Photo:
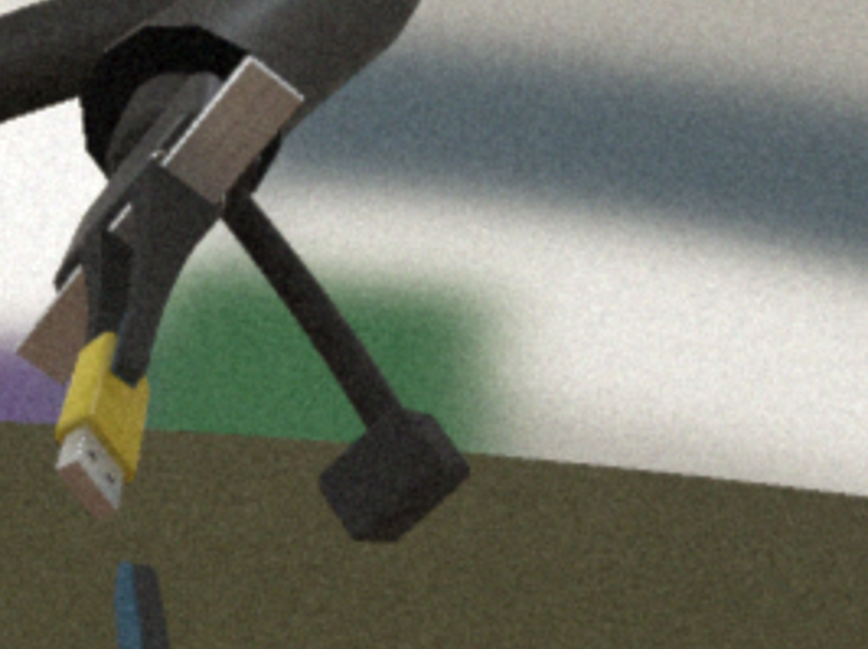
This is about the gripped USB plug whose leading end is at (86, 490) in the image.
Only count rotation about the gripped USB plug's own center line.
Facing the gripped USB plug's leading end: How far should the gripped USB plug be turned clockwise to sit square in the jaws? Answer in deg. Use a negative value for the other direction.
-18

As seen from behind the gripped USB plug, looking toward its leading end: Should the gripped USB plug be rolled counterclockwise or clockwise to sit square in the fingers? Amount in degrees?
clockwise, 18 deg

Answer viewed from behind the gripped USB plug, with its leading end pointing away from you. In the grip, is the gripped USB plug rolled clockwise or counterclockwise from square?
counterclockwise

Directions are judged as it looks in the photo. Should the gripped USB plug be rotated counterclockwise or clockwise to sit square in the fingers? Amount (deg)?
counterclockwise, 18 deg

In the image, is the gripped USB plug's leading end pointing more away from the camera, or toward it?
toward
